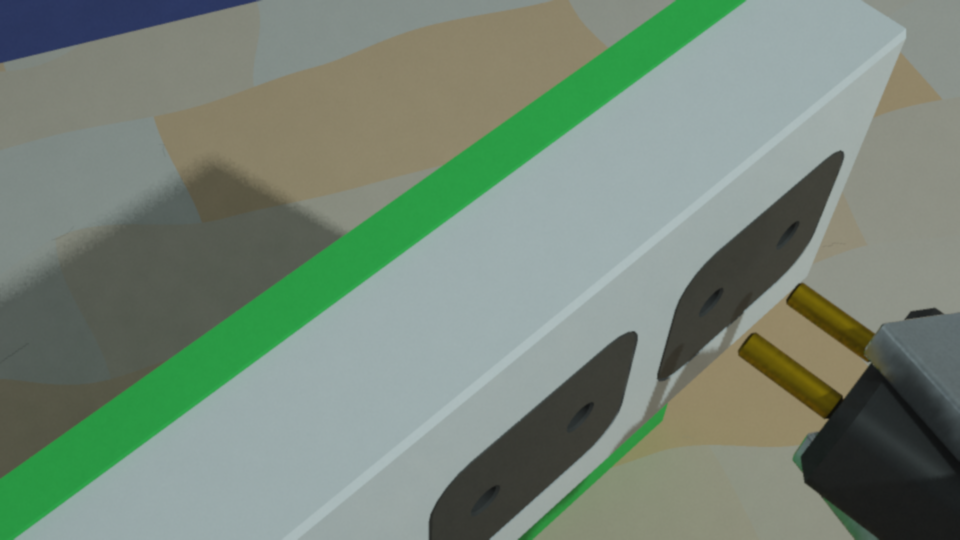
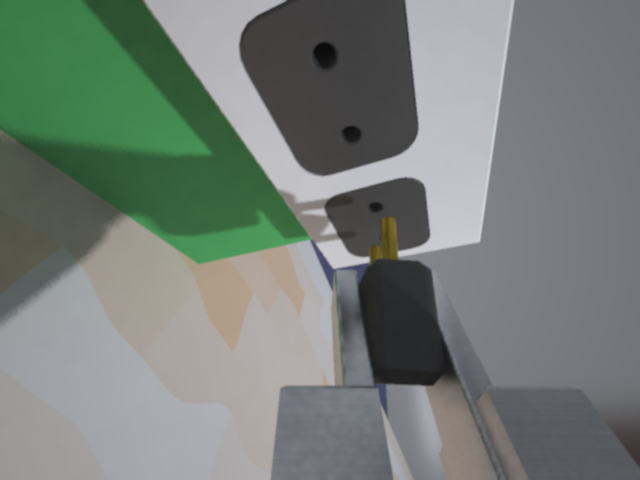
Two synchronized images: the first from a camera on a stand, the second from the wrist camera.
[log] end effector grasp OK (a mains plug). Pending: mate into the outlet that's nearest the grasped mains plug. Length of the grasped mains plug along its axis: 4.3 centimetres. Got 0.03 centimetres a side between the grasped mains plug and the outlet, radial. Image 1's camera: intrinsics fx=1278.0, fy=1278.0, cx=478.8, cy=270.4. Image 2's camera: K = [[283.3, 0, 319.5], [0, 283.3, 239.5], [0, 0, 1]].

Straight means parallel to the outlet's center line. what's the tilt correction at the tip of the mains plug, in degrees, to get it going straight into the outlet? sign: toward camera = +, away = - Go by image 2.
-7°
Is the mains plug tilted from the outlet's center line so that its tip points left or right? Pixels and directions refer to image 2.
Right
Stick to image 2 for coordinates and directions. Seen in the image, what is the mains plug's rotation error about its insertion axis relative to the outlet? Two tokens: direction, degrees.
clockwise 22
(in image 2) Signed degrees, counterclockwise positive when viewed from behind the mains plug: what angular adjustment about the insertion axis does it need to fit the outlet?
+22
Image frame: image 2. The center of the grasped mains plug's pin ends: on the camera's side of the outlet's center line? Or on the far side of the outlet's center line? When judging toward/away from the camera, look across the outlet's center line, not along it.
Camera's side
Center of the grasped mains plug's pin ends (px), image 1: [769, 315]
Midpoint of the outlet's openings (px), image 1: [750, 268]
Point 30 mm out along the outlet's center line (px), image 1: [909, 390]
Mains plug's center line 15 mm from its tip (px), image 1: [852, 376]
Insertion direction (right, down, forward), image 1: [-0.69, -0.60, 0.40]
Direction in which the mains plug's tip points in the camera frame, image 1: [-0.76, -0.59, 0.27]
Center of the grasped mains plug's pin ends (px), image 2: [380, 234]
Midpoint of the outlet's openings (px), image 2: [380, 224]
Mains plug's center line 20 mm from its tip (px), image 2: [383, 294]
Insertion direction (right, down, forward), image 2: [0.00, -0.82, 0.57]
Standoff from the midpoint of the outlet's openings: 7.7 mm
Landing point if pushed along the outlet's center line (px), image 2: [378, 216]
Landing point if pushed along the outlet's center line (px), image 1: [730, 285]
